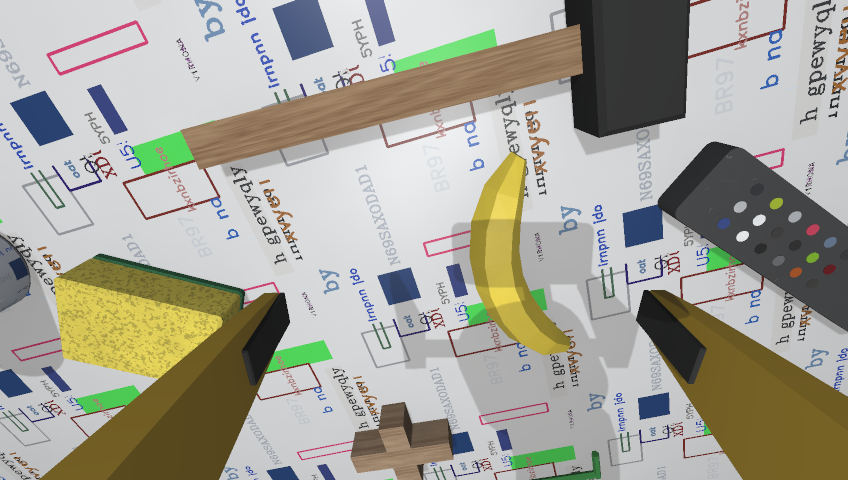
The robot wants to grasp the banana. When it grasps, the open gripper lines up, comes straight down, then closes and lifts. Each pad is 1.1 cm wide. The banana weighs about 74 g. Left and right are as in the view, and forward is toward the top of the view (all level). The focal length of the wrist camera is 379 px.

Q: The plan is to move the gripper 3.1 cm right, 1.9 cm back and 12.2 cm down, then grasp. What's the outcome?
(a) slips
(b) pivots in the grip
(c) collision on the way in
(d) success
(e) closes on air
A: d
